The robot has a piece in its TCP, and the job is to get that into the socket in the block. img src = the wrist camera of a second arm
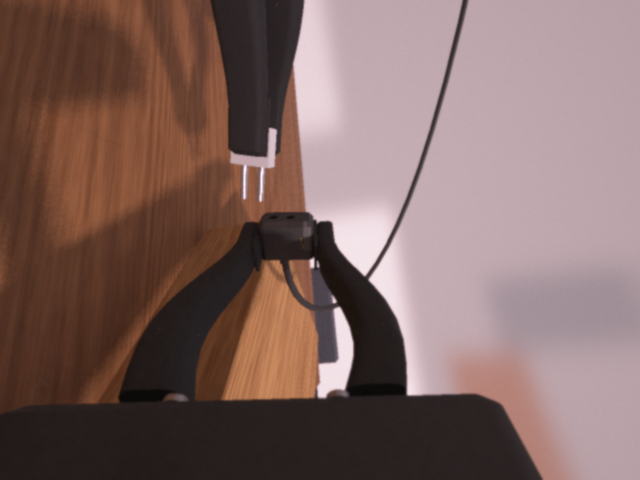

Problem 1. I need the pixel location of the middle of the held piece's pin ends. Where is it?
(251, 199)

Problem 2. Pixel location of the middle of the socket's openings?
(281, 216)

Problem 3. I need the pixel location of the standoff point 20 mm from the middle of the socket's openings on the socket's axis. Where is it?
(278, 173)

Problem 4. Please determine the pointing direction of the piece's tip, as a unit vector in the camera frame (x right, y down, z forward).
[-0.11, 0.94, 0.31]

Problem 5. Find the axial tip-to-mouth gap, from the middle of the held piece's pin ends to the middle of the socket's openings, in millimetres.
6.2

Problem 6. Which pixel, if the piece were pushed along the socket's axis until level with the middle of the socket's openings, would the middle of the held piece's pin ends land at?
(253, 211)

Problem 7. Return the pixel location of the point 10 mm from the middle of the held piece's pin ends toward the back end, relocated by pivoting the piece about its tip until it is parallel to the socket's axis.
(249, 178)

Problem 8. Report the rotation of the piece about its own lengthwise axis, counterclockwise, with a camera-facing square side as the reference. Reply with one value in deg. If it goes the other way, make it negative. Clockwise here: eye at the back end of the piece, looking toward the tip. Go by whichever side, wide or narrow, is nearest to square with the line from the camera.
-20

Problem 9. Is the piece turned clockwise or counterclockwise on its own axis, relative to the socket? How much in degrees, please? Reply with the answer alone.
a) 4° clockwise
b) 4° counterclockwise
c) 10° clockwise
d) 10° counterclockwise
c

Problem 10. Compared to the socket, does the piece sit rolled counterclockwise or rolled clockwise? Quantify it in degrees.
10° clockwise

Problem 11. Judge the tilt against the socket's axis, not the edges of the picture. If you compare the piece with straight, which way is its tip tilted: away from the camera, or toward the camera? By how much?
Toward the camera, 9 degrees

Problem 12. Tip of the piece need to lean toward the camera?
No

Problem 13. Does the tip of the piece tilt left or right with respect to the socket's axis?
left

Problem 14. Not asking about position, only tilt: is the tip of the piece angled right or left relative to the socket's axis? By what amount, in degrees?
9° left

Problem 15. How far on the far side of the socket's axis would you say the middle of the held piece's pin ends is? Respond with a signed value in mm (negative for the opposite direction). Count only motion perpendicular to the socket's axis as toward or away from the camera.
8.9

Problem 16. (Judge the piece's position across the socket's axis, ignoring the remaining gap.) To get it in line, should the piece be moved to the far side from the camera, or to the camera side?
To the camera side, 8.9 mm.

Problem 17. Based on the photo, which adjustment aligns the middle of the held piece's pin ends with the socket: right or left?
right
